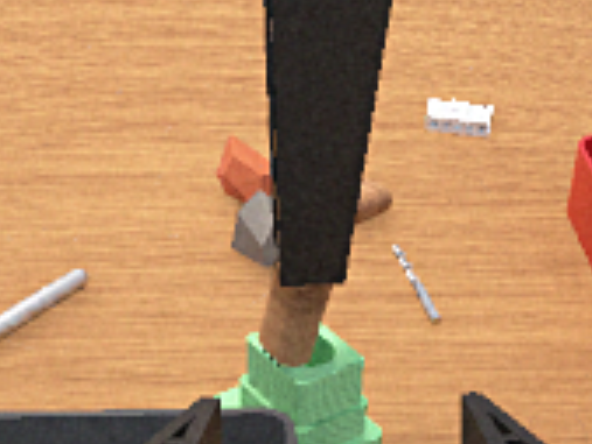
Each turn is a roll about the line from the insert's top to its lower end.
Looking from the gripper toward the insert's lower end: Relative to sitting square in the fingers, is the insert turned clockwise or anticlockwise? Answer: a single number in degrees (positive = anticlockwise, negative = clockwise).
31
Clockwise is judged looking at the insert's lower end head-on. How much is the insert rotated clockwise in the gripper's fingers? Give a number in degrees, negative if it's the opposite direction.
31
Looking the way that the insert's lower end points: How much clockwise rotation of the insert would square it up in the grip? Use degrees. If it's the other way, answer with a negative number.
31
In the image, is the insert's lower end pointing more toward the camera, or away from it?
away
